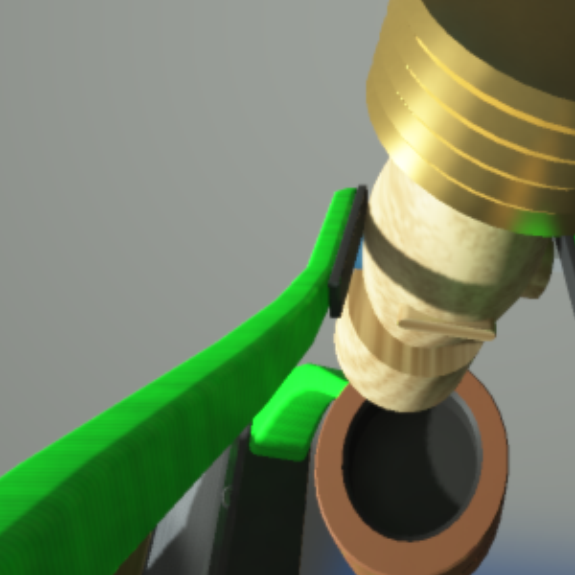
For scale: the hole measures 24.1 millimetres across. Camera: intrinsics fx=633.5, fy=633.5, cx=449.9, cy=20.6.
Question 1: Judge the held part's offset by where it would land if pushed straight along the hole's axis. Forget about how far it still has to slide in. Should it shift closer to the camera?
Yes

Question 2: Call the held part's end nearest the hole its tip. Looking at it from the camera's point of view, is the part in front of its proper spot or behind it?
behind

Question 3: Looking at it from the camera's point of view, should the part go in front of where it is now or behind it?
front

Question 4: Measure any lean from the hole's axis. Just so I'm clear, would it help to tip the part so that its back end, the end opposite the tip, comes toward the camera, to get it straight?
Yes

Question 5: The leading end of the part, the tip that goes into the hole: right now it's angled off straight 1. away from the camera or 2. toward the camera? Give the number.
2

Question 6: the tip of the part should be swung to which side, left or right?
right

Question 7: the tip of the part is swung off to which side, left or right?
left

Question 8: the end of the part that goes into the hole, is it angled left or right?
left
